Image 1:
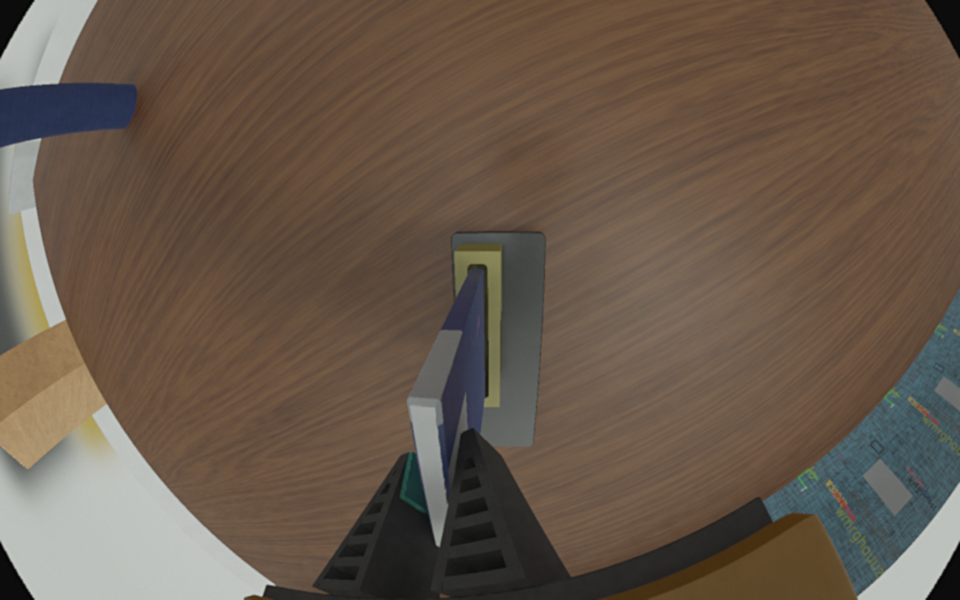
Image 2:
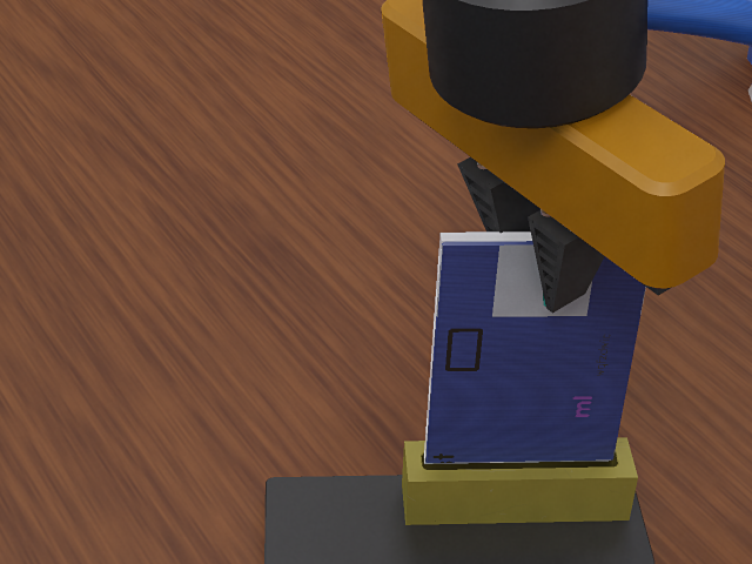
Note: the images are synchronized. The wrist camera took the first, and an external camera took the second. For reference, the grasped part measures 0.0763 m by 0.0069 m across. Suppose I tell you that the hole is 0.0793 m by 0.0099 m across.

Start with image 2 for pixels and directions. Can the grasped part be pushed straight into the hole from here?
Yes. It's lined up and straight, so guide it straight in.
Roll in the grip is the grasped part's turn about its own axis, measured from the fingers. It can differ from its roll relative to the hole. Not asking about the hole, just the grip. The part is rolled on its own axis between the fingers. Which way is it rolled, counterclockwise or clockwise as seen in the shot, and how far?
Clockwise, 31°
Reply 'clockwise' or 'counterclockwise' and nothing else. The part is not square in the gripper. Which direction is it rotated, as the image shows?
clockwise
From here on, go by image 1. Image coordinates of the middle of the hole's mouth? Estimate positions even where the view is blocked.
x=478, y=337
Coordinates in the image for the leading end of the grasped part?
x=478, y=338
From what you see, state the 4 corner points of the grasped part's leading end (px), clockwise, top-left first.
x=471, y=269, x=481, y=269, x=483, y=396, x=475, y=396
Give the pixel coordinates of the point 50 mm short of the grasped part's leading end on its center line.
x=467, y=390
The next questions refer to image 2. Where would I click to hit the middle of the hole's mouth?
x=519, y=459
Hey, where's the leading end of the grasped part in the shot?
x=518, y=458
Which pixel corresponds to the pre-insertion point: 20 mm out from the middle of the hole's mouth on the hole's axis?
x=524, y=423
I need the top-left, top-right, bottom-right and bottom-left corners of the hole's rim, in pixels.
x=421, y=452, x=614, y=448, x=619, y=466, x=423, y=469
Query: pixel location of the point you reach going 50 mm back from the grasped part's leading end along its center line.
x=530, y=365
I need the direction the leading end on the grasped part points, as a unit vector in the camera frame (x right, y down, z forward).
[-0.03, 0.79, 0.61]
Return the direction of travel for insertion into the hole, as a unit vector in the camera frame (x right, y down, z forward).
[-0.03, 0.79, 0.61]
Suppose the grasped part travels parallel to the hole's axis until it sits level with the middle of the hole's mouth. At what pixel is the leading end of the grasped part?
x=518, y=458
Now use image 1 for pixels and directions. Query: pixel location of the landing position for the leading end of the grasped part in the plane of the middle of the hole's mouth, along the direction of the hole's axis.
x=478, y=337
